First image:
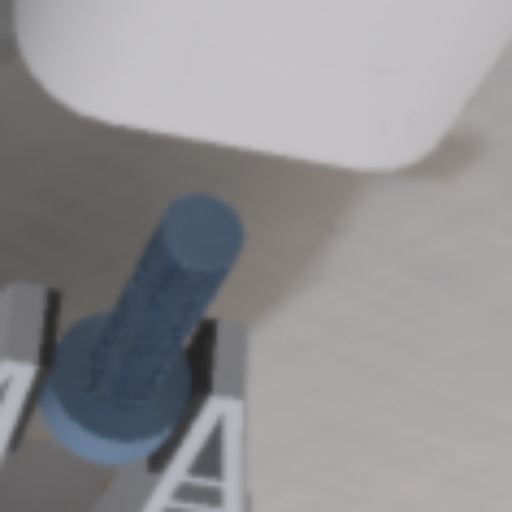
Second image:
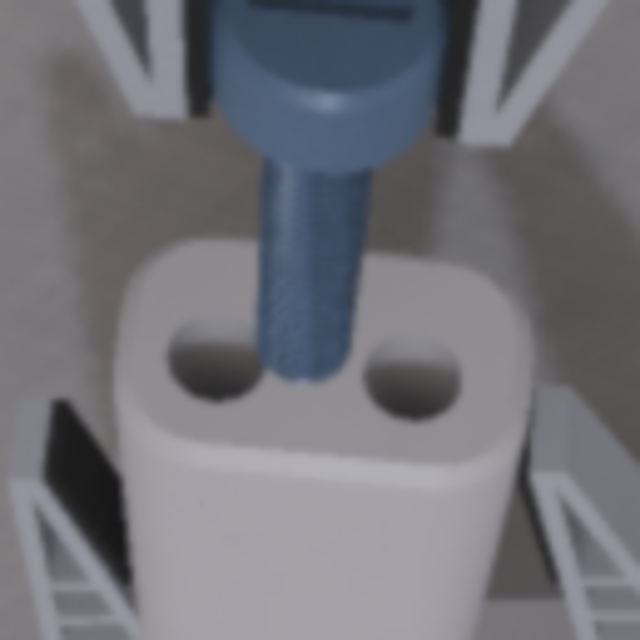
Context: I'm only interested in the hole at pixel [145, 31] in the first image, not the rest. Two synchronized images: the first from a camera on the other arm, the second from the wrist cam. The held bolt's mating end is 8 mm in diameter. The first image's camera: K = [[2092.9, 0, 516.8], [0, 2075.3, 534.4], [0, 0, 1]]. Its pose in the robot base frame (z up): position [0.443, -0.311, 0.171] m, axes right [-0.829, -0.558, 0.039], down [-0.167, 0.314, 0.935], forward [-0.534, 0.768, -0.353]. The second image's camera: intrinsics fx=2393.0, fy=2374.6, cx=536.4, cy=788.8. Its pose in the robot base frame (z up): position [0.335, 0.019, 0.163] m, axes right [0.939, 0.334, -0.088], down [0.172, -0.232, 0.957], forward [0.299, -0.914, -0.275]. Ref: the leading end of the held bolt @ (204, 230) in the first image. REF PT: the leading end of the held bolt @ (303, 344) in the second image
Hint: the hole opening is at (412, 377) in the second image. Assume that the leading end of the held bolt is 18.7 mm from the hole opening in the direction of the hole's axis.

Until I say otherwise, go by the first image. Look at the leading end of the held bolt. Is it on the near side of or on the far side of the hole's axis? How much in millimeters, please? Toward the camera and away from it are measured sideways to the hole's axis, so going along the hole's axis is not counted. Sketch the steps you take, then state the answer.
The first image: tip at (204, 230), hole at (145, 31)
The second image: tip at (303, 344), hole at (412, 377)
Let g be the gap along the axis, d the offset away from the first image's camera, and s the offset to the right in the first image
s ≈ 11.6 mm
In the first image it looks 14.6 mm out along the axis: 0.55 g - 0.84 d + 0.05 s = 14.6
In the second image it looks 1.3 mm out along the axis: 0.47 g + 0.82 d - 0.32 s = 1.3
Solving: g = 18.6 mm, d = -4.5 mm
Final answer: 4.5 mm to the near side
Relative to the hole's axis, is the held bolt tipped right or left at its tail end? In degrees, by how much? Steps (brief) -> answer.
Tip at (204, 230)
30 mm back along its center line: (135, 351)
If it were straight, that would be at (139, 353)
The difference has a component of 4.2 px left
At about 9.76 px/mm, that's 4.2 / 9.76 = 0.4 mm
Its tail end leans asin(0.4 / 30) = 1° that way, so its tip points right
Final answer: 1° left
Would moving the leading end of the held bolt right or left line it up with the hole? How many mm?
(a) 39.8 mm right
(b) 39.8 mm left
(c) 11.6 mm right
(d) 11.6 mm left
d
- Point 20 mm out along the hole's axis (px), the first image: (102, 142)
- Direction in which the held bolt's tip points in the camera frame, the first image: [0.37, -0.30, -0.88]
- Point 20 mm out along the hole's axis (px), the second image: (429, 264)
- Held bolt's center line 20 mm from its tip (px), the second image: (314, 212)
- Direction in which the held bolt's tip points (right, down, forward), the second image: [-0.13, 0.31, 0.94]
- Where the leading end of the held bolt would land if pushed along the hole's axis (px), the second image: (298, 445)
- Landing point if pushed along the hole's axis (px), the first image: (254, 134)
